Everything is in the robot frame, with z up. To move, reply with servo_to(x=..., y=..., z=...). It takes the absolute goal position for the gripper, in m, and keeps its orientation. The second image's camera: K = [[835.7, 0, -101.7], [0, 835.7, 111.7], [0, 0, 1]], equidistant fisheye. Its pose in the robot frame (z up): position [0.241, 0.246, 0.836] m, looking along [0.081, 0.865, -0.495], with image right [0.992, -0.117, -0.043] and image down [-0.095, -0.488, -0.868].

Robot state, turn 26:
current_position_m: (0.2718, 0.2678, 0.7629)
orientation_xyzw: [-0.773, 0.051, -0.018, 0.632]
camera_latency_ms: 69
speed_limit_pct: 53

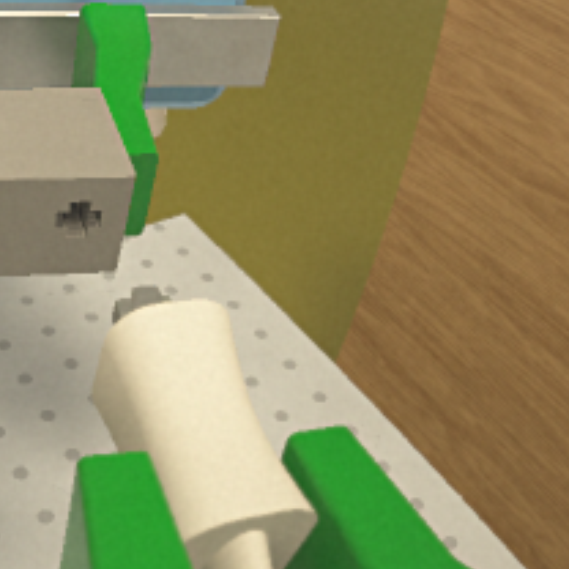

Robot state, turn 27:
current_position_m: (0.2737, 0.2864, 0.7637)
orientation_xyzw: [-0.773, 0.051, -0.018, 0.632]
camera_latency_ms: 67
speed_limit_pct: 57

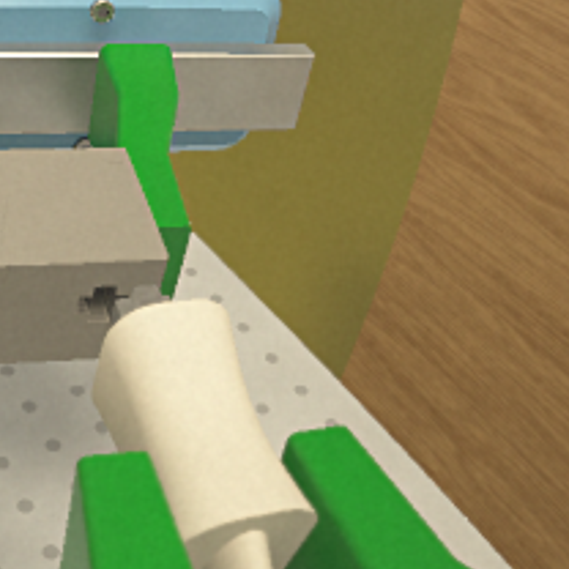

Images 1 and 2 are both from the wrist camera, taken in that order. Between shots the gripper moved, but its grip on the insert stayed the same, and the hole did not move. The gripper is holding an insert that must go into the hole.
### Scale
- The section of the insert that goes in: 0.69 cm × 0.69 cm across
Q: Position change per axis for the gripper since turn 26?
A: (0.0019, 0.0186, 0.0008)
